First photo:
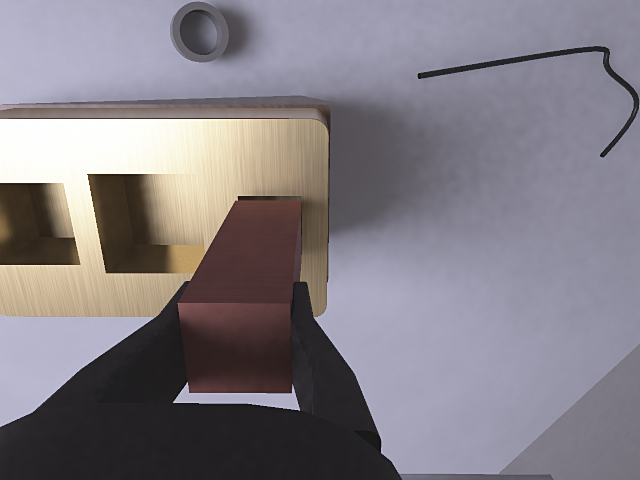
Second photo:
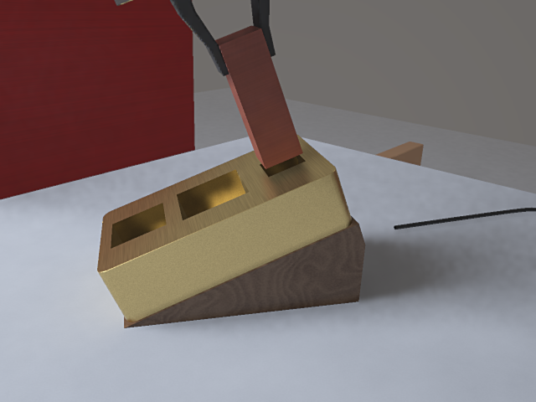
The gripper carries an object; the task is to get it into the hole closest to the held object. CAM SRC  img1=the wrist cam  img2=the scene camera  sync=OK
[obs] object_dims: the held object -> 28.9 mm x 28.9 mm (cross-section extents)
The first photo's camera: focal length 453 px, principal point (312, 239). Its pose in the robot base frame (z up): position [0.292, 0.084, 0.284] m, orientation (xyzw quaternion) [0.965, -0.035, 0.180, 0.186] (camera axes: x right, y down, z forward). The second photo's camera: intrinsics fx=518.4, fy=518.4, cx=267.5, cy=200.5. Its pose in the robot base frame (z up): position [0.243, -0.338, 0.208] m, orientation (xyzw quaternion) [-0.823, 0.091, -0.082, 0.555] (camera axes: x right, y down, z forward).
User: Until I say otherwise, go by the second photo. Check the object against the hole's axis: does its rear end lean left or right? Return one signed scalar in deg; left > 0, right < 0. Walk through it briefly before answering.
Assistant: Tip at (279, 155)
50 mm back along its center line: (256, 91)
If it were straight, that would be at (256, 91)
The difference has a component of 0.1 px right
At about 1.46 px/mm, that's 0.1 / 1.46 = 0.1 mm
Its rear end leans asin(0.1 / 50) = 0° that way
Answer: 0
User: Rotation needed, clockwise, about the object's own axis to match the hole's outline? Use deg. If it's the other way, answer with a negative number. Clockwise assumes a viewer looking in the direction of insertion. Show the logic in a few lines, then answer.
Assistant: Across its tip, its midline runs from (261, 162) to (297, 147)
Matched to the hole, that would run from (261, 162) to (297, 147)
So it's rolled about 0°
Answer: 0
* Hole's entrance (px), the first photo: (270, 226)
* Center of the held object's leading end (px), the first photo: (269, 230)
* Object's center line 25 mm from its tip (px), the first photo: (263, 253)
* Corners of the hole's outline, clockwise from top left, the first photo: (237, 195), (301, 196), (302, 254), (241, 254)
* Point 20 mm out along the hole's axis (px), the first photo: (266, 242)
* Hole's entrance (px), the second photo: (281, 162)
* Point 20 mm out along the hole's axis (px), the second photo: (273, 138)
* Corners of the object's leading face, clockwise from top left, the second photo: (256, 157), (291, 142), (303, 153), (265, 169)
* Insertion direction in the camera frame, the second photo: [0.33, 0.84, 0.43]
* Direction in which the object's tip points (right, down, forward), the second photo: [0.32, 0.84, 0.44]
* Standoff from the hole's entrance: 6.5 mm
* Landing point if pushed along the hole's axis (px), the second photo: (281, 162)
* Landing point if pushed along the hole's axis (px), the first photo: (270, 226)
